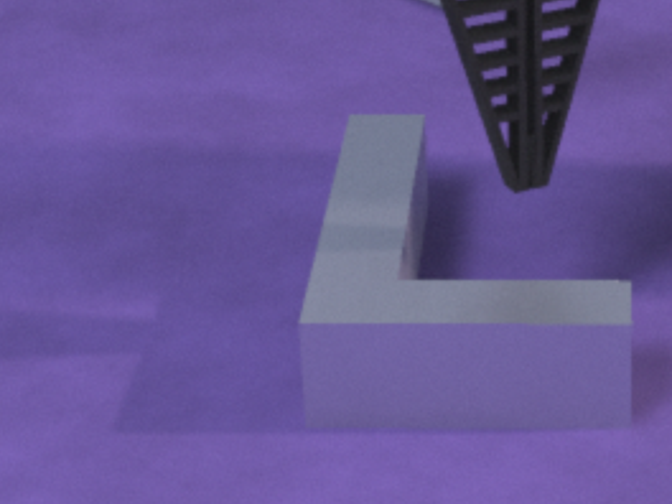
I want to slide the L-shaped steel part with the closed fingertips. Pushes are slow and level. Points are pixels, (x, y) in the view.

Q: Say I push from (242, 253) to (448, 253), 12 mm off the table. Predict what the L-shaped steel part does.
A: It slides, and turns clockwise by about 30° (seen from above).

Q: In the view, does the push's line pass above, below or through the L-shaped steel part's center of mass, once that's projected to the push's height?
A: Above it

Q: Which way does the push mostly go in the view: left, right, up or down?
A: right
